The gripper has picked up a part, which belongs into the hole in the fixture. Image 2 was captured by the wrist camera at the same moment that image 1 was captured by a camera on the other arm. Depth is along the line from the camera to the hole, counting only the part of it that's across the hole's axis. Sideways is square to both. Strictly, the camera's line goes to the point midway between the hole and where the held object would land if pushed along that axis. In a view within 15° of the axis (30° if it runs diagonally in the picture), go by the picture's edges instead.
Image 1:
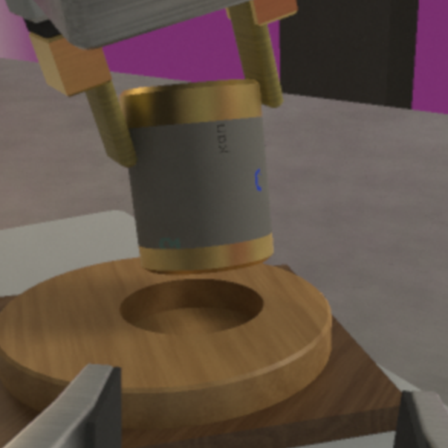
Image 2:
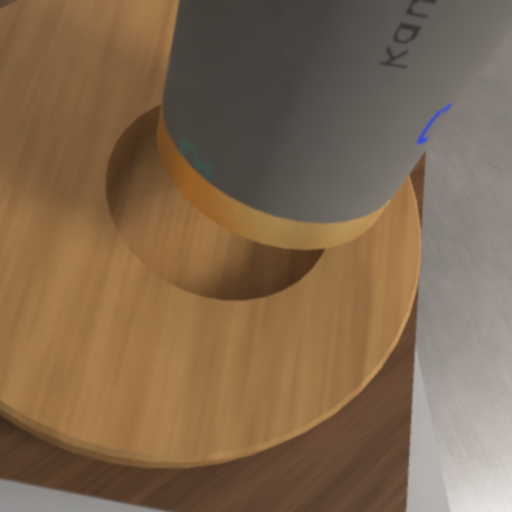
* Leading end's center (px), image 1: [208, 262]
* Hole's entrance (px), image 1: [192, 304]
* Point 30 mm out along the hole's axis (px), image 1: [187, 234]
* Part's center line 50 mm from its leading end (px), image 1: [194, 133]
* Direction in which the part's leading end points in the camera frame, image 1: [0.09, 0.95, 0.30]
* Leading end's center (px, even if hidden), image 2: [273, 160]
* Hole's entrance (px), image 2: [224, 192]
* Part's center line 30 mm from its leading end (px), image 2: [324, 36]
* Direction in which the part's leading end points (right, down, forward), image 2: [-0.23, 0.49, 0.84]
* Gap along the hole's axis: 18 mm
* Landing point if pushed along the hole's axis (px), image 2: [251, 201]
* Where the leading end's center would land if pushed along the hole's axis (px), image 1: [209, 302]
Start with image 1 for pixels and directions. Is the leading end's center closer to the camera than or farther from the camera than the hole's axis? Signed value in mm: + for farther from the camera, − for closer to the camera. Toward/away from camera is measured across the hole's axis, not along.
1
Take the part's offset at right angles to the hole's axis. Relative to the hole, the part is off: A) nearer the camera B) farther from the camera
B
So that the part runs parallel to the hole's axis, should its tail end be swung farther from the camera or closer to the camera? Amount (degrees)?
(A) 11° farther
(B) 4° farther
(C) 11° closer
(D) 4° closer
C
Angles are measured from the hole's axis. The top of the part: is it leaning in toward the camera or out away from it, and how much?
Out away from the camera, 11 degrees
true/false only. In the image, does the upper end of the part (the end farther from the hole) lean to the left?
true
